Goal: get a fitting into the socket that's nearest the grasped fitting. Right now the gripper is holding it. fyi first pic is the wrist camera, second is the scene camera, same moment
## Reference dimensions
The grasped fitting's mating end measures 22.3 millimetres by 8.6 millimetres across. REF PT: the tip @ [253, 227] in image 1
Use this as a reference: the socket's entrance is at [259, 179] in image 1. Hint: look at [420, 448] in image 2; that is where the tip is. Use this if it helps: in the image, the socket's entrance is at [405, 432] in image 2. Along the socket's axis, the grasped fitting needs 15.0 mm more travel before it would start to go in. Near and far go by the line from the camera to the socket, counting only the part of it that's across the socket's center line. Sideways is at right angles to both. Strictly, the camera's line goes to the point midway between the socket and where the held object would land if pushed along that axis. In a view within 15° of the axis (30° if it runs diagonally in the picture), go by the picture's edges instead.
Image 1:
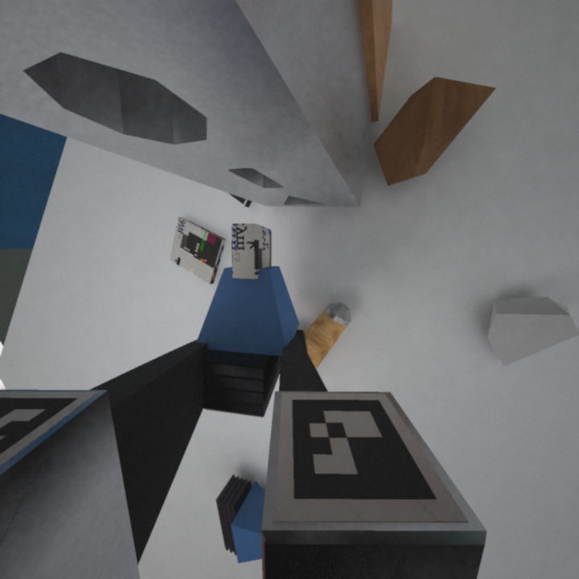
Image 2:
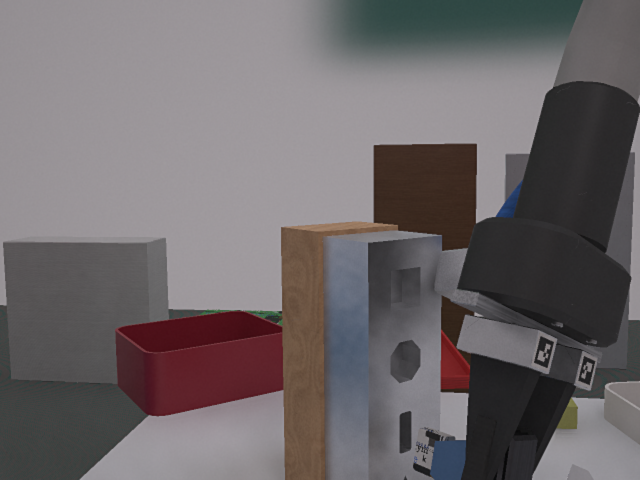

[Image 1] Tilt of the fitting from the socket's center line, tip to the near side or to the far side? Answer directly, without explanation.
Far side
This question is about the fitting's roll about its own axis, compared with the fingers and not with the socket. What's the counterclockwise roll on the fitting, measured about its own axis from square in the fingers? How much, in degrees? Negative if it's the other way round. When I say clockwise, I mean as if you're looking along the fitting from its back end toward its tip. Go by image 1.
9
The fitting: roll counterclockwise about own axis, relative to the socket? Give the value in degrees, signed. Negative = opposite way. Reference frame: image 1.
-14
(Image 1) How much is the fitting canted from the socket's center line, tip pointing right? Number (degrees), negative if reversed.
-2
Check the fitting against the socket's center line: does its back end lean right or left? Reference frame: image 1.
Right
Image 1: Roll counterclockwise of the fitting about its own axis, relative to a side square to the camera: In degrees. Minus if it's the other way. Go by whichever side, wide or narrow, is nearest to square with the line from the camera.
18
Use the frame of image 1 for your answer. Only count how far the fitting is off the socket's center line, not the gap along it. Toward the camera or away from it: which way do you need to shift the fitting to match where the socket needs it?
Toward
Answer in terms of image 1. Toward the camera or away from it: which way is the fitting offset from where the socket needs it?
Away
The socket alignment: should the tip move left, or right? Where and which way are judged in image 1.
Right
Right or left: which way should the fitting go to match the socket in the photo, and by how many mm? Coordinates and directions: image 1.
Right, 1.3 mm
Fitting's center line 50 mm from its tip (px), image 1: [255, 355]
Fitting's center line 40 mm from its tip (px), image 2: [484, 473]
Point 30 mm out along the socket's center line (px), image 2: [446, 451]
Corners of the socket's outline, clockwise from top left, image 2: [399, 414], [411, 410], [411, 450], [399, 454]
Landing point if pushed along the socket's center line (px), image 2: [400, 438]
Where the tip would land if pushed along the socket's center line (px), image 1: [254, 182]
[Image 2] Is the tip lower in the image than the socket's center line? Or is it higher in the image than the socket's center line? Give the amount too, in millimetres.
Lower, 4.1 mm
